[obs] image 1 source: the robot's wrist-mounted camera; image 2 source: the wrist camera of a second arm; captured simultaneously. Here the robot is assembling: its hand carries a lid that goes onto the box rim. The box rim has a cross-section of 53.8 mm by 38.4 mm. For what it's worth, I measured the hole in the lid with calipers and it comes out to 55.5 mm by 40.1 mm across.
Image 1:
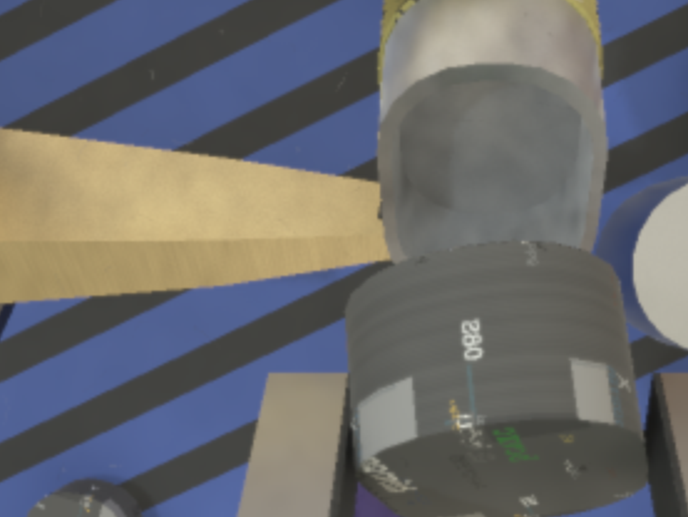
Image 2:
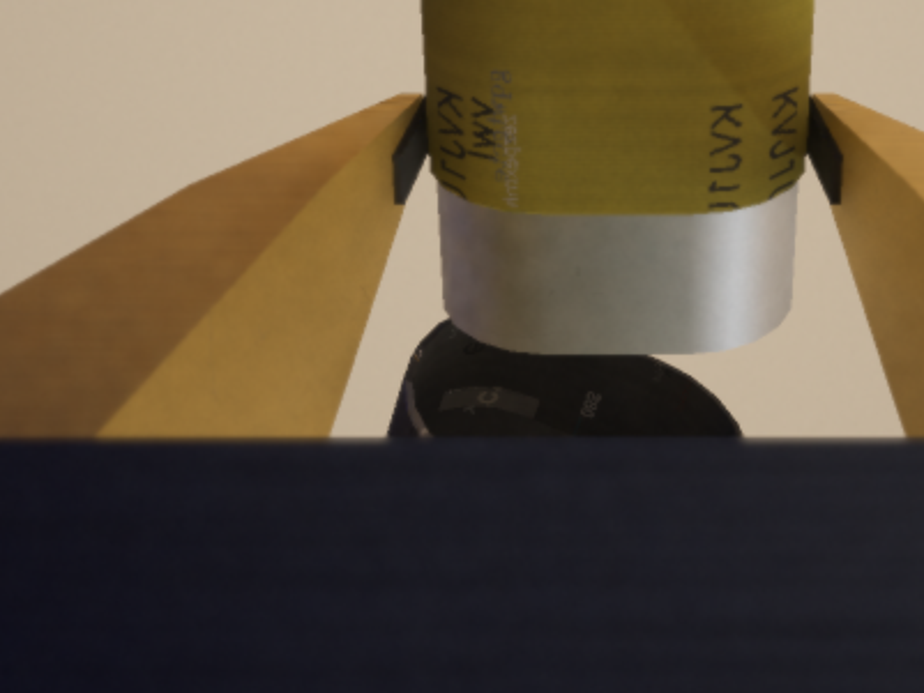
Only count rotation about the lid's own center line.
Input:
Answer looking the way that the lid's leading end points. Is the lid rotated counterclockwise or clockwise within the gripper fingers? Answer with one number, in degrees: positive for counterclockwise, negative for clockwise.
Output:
11
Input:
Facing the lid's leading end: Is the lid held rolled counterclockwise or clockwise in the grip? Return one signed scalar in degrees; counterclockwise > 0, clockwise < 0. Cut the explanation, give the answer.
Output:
-11
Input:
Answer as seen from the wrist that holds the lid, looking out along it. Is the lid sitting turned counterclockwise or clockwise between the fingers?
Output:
Counterclockwise
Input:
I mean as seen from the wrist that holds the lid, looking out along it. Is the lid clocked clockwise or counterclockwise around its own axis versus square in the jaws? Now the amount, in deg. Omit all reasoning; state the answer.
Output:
Counterclockwise, 11 deg
